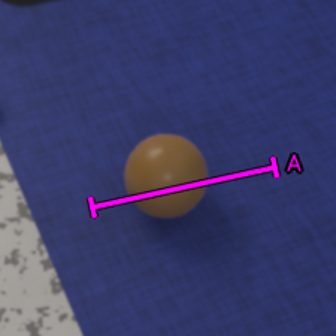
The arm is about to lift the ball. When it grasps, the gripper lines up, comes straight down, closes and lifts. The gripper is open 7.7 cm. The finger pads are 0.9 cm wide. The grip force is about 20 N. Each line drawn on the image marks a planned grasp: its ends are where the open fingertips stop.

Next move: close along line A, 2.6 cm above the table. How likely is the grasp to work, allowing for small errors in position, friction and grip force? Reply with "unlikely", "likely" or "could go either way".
unlikely
